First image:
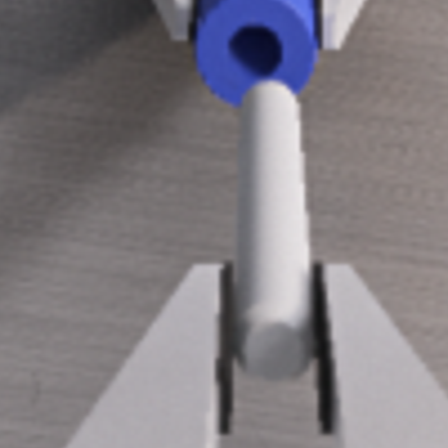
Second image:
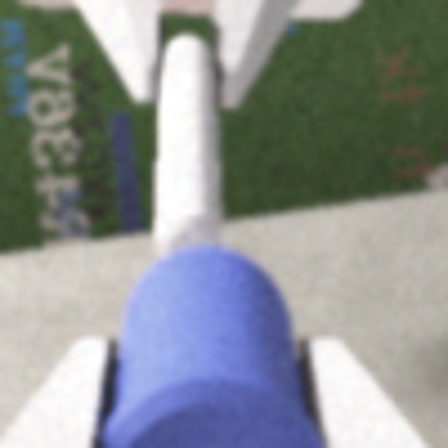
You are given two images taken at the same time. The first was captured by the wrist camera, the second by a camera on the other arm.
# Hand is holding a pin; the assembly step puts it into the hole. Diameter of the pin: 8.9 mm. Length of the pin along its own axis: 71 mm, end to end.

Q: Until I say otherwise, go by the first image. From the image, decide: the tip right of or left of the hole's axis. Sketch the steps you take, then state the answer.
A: Tip at (268, 108), hole at (255, 51)
Gap along the axis ≈ 22.2 mm
Pushed straight in, it lands at (268, 49)
Its miss has a component of 13.5 px right
Scale that way ≈ 6.0 px/mm
Offset = 13.5 / 6.0 = 2.2 mm
Answer: Right
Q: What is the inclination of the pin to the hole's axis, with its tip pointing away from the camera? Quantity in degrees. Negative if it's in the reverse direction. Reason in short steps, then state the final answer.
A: If it were straight, the pin would be seen about 24° from end-on
It's seen about 20° from end-on
Its tail end leans 24 - 20 = 4° toward the camera, so its tip points away from the camera
Answer: 4
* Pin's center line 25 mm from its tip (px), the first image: (270, 175)
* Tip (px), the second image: (189, 251)
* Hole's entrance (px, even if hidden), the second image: (208, 332)
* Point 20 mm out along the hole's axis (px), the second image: (206, 262)
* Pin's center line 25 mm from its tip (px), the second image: (189, 170)
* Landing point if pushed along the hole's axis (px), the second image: (189, 327)
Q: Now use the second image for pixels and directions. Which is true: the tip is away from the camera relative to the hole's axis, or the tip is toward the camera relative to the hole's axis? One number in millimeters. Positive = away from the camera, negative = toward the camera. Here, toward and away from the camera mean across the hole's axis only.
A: -0.5
